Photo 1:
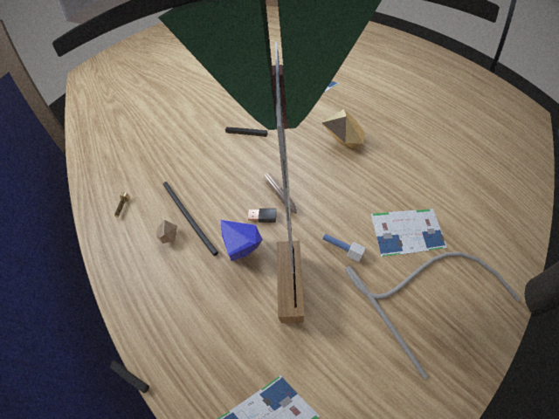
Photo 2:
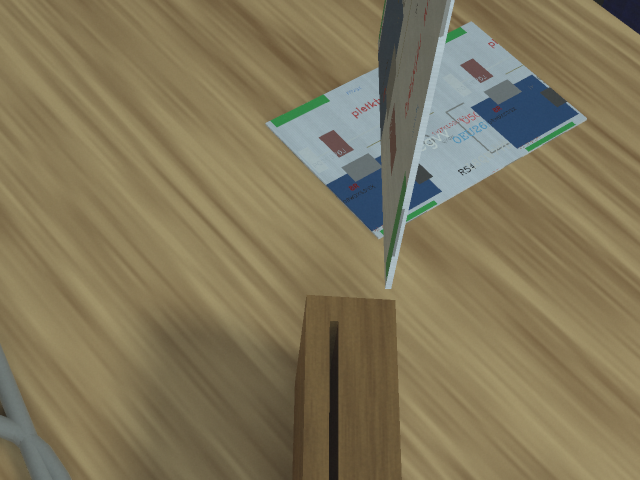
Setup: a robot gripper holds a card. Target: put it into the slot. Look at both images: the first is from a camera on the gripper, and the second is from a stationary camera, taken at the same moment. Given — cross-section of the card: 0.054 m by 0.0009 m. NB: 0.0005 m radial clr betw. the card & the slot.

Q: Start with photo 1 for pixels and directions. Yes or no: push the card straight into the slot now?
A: Yes. It's lined up and straight, so guide it straight in.

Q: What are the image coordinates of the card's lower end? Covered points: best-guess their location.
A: [290, 225]

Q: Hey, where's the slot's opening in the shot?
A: [294, 275]

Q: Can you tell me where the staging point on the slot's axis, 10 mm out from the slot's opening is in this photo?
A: [294, 272]

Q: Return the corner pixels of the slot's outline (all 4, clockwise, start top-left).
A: [291, 247], [294, 246], [296, 307], [294, 307]

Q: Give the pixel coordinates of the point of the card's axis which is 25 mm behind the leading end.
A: [288, 197]

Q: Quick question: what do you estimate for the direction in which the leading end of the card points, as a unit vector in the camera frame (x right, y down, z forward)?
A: [0.08, 0.55, 0.83]

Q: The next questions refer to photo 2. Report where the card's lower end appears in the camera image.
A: [383, 156]

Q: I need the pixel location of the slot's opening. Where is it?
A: [333, 425]

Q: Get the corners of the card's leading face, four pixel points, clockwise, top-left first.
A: [377, 49], [382, 49], [390, 282], [384, 282]

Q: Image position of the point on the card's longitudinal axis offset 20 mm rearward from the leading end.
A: [400, 65]

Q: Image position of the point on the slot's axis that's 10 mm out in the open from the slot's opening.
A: [338, 401]

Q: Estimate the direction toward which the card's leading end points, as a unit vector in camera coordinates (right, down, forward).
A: [-0.08, 0.63, 0.77]

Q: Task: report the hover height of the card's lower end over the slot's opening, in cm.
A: 8.53

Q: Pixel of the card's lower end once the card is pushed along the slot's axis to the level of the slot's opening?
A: [333, 424]

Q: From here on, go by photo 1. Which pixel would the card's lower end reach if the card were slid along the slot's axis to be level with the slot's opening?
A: [294, 276]
